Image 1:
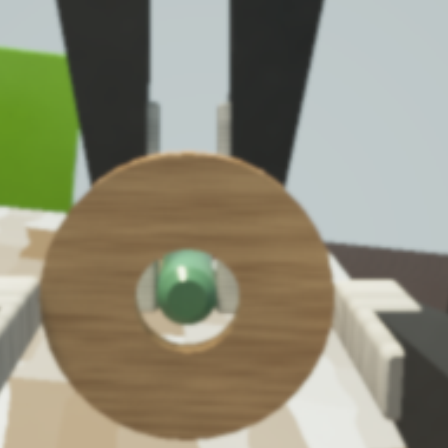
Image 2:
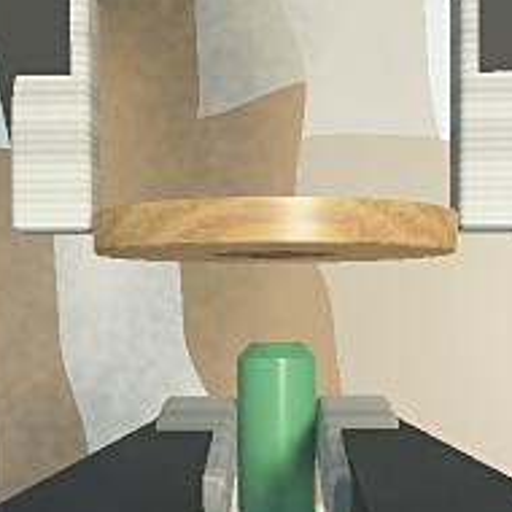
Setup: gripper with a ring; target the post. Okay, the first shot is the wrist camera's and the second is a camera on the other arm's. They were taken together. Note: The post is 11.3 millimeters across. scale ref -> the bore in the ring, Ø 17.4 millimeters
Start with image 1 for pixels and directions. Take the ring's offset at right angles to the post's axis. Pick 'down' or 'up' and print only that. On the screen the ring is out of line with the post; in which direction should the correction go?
down
